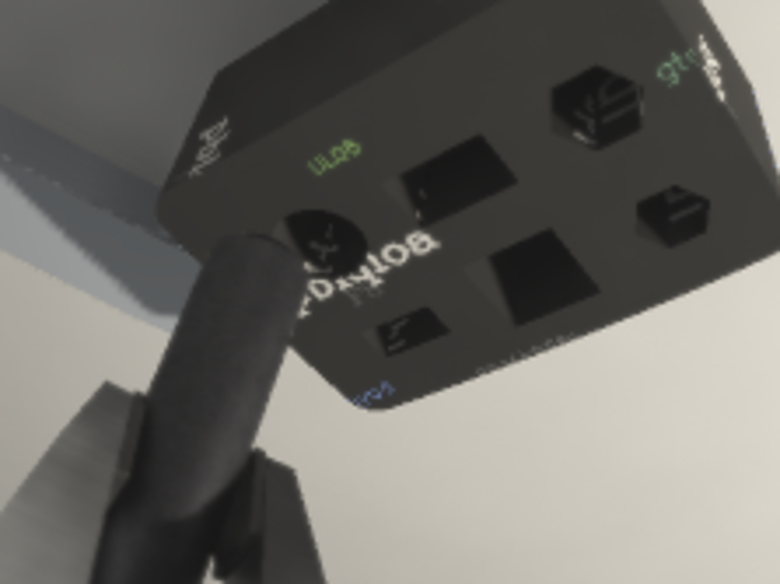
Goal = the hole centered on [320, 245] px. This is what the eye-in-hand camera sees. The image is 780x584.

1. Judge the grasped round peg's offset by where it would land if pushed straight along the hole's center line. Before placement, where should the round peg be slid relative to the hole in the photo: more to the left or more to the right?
It should be slid more to the right.
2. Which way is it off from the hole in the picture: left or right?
Left
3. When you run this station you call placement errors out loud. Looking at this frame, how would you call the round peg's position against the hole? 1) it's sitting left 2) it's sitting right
1
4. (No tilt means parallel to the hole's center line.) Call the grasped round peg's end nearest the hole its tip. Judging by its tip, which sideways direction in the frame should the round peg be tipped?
Left
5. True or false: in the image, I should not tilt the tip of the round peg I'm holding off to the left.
False
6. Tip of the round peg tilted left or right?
Right
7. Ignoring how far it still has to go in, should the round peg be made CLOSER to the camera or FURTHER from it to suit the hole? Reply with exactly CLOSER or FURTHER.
FURTHER
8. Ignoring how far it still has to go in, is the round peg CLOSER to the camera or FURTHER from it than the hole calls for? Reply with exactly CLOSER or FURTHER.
CLOSER
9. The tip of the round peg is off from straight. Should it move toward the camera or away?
away
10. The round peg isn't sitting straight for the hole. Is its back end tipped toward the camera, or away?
Away
